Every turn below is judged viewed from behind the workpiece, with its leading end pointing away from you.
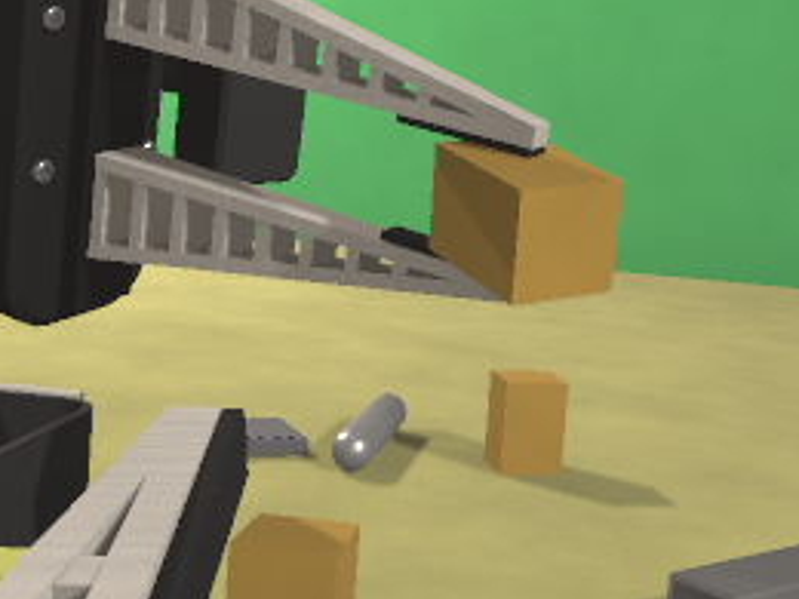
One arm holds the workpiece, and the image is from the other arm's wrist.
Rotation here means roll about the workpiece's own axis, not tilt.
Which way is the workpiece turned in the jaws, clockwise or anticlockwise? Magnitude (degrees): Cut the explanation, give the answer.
5 deg clockwise
